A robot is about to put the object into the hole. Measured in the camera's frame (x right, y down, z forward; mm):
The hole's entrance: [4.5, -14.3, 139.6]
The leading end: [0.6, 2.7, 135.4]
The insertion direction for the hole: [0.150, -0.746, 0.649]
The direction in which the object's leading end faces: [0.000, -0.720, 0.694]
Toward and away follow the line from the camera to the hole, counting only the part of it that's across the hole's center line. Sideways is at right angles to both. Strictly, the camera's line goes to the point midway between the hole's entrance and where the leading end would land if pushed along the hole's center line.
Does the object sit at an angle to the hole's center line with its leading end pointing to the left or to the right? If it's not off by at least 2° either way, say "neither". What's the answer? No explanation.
Left
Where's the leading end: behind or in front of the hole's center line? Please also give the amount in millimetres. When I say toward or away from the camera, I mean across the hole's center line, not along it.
Behind, 8.1 mm
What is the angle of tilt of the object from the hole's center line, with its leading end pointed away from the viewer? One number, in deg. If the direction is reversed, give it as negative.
4
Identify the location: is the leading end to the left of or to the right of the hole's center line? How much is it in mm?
Left, 0.6 mm
